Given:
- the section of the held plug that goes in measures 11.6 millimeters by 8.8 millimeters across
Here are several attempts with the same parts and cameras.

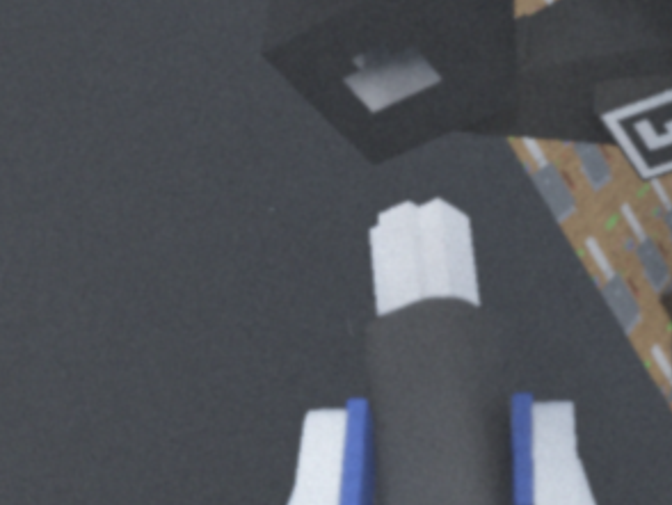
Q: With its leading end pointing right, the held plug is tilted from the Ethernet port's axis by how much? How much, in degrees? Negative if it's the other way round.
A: -8
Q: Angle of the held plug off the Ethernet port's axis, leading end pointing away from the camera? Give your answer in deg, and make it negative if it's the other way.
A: -10
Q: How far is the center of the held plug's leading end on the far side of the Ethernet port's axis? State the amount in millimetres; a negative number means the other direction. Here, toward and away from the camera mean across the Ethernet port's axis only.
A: 6.3
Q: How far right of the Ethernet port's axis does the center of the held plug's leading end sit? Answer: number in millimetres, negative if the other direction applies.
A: 4.8
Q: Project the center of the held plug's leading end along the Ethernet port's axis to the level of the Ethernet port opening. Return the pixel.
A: [424, 116]

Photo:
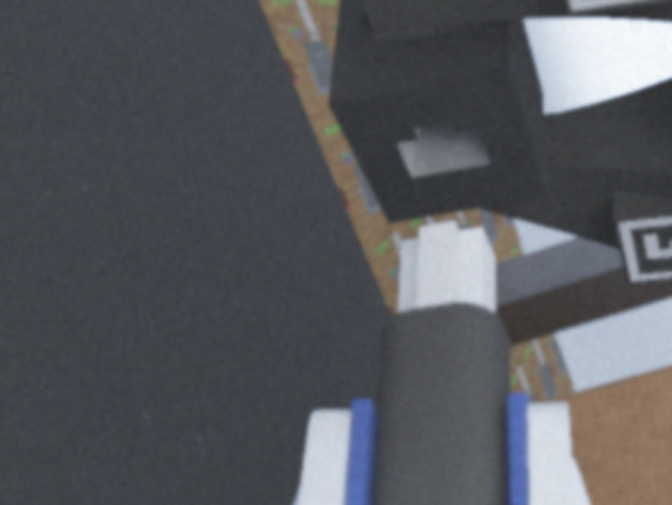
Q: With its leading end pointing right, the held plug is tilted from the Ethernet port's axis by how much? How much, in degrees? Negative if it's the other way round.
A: 0
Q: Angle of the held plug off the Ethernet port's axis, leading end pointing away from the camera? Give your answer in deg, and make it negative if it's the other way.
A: 0
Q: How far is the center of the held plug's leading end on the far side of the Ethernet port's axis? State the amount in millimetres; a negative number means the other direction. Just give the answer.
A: 4.1
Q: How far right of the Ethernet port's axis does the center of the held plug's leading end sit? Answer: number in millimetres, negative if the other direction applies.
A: 1.1
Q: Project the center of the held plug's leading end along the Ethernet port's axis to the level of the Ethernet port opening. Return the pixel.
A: [450, 174]

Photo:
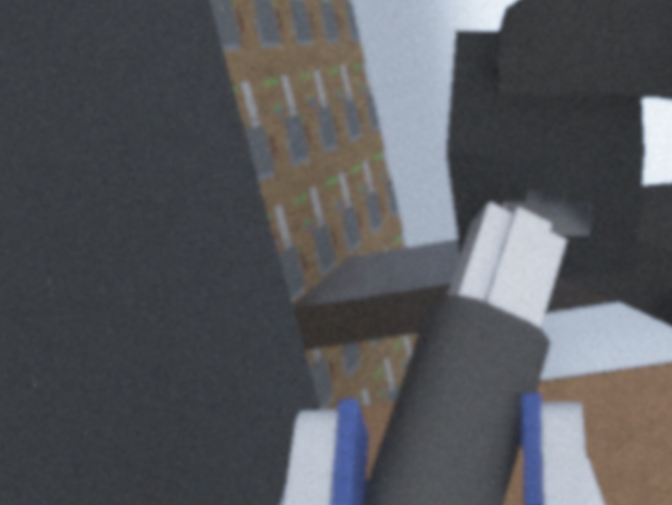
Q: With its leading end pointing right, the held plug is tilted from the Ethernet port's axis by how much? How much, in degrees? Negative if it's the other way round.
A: 14
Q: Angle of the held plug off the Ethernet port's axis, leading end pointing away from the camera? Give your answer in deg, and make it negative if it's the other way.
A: -11
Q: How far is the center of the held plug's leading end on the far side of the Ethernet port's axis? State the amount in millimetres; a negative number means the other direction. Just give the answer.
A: 0.2
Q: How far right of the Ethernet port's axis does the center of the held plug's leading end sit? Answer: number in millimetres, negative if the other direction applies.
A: -3.8
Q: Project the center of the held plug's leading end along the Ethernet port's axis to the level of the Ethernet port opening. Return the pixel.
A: [519, 219]

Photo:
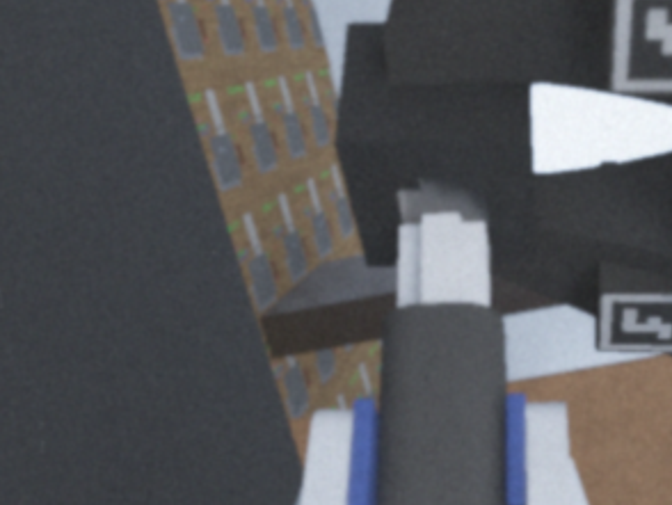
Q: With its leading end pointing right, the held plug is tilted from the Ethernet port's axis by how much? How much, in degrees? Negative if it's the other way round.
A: -1
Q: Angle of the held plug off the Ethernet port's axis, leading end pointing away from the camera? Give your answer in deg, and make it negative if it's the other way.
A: -5
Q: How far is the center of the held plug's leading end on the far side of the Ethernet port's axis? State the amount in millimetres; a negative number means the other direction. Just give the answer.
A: 2.9
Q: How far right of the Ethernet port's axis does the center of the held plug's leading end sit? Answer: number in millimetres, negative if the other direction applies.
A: 0.3
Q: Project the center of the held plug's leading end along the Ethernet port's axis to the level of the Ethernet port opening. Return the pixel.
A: [445, 221]

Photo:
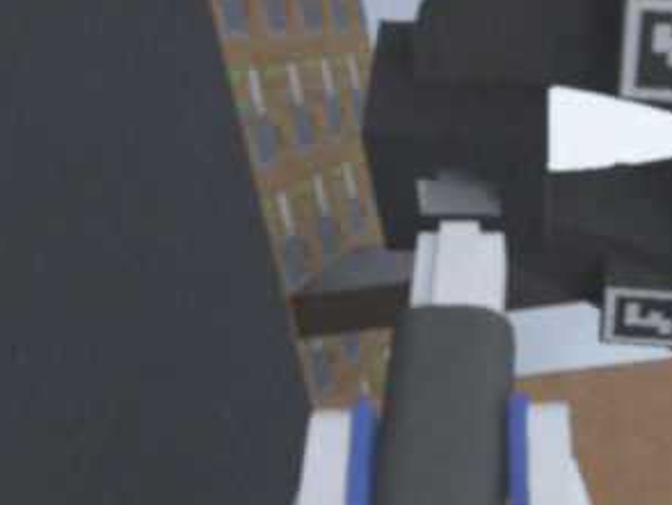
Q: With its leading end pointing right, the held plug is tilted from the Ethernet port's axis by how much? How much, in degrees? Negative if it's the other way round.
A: 0
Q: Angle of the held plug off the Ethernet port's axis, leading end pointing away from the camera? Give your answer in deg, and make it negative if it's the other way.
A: 0
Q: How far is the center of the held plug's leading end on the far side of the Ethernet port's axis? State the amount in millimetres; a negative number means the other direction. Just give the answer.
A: -1.3
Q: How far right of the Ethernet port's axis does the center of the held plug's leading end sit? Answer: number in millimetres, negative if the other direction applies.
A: 1.2
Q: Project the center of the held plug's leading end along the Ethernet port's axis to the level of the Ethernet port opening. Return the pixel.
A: [468, 192]

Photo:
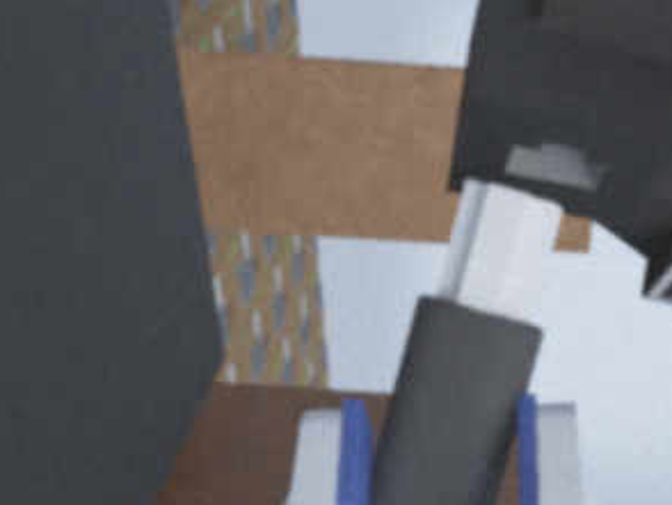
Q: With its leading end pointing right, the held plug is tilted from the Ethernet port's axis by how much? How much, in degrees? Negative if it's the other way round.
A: 8
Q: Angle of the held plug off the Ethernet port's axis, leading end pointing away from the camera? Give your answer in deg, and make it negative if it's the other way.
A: -21
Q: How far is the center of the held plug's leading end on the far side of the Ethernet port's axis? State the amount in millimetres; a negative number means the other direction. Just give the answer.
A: -0.6
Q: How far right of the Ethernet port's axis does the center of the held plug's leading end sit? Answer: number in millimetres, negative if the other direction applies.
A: -4.5
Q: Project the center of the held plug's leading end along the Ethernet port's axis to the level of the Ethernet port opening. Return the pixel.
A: [520, 161]

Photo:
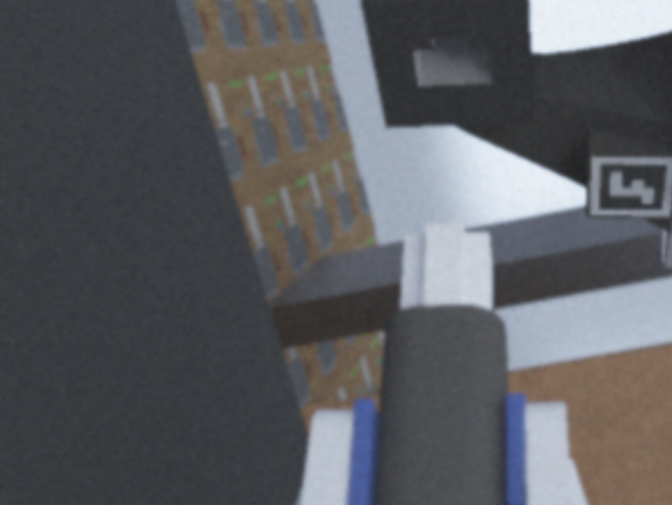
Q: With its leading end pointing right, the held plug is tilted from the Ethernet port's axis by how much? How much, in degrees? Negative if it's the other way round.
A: 0
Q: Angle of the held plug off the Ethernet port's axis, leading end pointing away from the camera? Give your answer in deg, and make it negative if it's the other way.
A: 0
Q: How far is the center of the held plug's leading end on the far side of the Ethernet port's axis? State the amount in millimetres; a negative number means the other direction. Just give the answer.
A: 0.0
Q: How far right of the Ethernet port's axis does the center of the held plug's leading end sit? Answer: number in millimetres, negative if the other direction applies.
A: 0.0
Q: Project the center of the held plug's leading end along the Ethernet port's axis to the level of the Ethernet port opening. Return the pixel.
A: [453, 67]
